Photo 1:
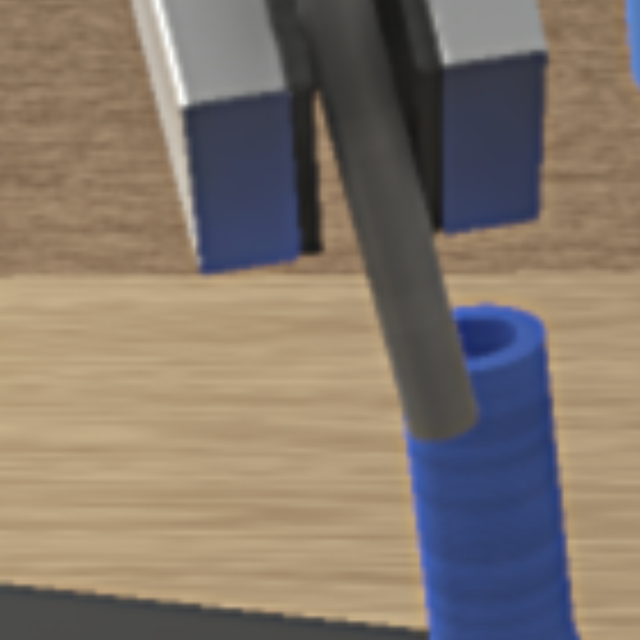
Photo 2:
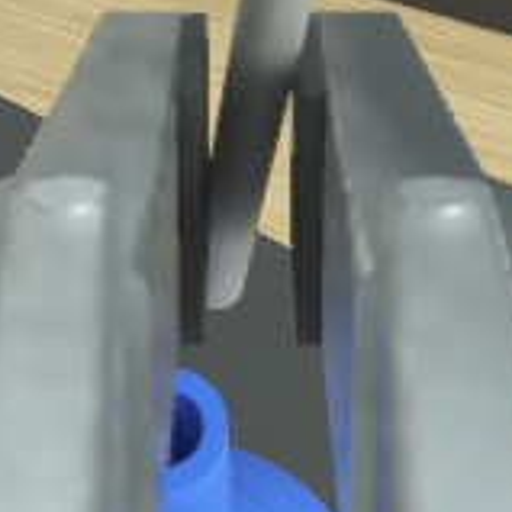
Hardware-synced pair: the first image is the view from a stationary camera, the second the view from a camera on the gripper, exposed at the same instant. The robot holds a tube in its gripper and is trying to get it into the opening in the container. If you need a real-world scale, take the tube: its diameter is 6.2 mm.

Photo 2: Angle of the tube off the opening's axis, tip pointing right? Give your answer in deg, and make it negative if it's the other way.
-7
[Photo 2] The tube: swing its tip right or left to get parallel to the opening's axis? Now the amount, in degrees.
Right, 7°
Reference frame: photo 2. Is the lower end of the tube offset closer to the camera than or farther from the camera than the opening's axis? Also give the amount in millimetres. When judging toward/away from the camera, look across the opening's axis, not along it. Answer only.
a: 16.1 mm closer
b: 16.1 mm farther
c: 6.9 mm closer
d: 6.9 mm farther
b
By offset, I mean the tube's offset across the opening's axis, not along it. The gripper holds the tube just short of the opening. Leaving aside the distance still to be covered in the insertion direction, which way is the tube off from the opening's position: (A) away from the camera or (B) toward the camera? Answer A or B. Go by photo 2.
A
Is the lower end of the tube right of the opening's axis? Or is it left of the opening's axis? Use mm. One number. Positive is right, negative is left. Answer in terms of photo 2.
6.8
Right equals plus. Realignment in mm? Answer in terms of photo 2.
-6.8 mm
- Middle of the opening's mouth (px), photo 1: (470, 337)
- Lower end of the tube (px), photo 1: (443, 422)
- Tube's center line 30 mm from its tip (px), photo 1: (360, 106)
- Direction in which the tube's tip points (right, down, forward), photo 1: [0.19, 0.90, 0.40]
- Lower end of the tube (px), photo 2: (215, 284)
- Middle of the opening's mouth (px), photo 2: (162, 427)
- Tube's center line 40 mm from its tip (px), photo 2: (262, 62)
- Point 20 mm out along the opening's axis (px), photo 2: (152, 336)
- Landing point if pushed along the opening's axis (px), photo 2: (215, 286)
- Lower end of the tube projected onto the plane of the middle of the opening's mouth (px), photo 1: (444, 428)
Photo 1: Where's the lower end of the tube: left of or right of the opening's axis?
Left
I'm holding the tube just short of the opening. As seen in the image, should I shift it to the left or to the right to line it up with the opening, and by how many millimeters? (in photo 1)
To the right, 3.2 mm
